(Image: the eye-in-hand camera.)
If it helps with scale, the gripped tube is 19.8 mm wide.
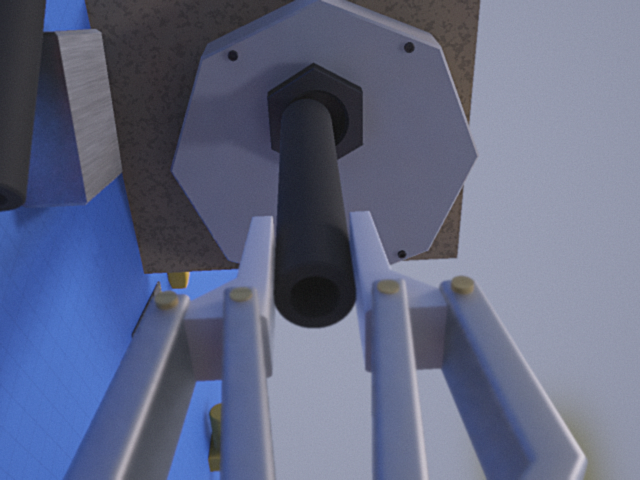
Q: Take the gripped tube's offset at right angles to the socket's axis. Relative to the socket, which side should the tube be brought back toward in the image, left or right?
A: Right

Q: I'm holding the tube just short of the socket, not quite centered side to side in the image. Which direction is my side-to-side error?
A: Leftward.
